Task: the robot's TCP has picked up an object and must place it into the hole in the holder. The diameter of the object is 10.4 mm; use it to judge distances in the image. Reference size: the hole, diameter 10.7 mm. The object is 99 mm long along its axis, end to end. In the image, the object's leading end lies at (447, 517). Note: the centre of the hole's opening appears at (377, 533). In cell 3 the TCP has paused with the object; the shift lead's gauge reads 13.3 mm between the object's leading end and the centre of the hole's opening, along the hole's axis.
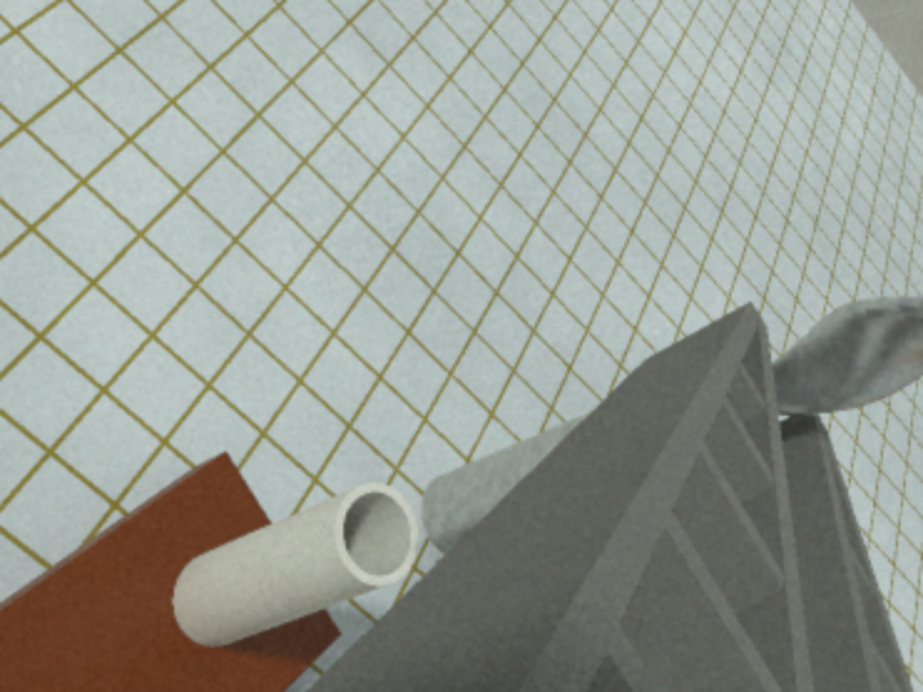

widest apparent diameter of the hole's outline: 84 px
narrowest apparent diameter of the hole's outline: 67 px
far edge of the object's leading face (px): (470, 508)
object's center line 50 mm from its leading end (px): (768, 389)
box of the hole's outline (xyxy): [343, 492, 410, 575]
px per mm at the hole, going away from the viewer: 6.3
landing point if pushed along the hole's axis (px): (380, 543)
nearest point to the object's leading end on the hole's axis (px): (444, 506)

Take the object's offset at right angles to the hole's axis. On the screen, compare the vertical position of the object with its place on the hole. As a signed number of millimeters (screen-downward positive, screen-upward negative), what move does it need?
-1 mm

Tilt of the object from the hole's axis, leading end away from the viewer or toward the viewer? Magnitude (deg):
toward, 2 deg

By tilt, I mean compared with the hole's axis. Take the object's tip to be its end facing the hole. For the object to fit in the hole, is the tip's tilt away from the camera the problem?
No
